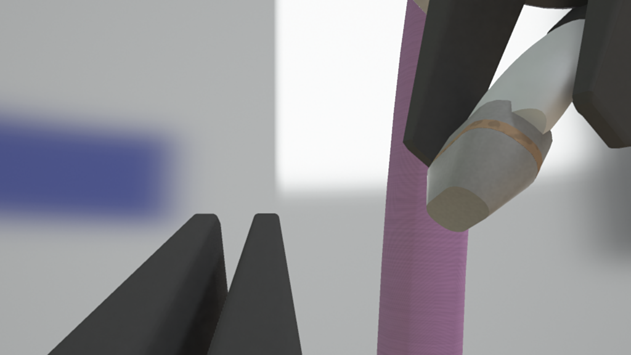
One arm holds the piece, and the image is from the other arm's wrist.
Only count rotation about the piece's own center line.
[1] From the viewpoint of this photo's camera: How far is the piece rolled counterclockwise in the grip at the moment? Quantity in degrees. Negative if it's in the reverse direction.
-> +25
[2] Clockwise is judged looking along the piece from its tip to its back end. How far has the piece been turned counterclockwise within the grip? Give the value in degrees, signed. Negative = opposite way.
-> +25
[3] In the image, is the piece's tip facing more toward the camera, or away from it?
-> toward
